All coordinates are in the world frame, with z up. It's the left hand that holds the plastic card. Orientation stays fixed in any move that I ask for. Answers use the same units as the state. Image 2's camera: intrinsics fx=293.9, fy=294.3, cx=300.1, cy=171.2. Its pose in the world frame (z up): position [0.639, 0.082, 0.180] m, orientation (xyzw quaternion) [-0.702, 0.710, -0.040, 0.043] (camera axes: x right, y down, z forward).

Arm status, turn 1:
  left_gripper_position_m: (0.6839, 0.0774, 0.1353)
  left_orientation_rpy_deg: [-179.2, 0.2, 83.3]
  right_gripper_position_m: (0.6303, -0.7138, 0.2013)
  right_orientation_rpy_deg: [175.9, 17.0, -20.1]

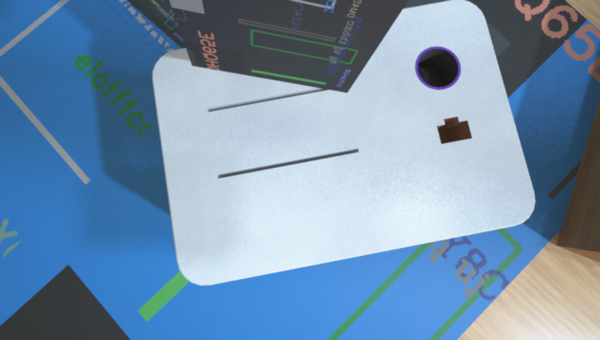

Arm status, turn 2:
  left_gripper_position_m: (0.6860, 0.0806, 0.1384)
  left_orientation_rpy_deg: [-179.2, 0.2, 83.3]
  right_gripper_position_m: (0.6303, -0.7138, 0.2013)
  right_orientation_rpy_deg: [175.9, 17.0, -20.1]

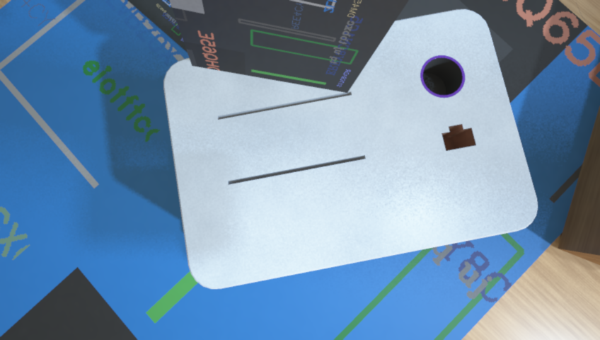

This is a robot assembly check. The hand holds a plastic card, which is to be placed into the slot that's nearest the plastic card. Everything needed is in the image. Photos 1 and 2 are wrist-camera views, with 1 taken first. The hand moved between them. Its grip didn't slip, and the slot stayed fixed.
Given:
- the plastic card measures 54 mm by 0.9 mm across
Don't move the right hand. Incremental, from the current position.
(0.0000, 0.0000, 0.0000)
